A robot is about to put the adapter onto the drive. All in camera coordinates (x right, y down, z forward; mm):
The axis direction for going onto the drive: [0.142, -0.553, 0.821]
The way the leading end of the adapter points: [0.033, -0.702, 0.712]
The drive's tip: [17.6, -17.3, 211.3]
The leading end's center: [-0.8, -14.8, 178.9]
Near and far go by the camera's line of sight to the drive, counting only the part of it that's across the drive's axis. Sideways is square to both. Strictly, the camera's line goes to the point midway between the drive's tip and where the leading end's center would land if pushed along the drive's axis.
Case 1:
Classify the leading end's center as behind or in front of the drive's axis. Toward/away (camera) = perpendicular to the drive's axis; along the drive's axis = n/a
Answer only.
in front
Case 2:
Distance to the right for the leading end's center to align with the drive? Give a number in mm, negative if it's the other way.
16.6
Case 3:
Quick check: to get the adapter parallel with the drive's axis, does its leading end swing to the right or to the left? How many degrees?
right, 8°
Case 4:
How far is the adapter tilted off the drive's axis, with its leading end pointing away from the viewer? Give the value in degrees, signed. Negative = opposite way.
-10
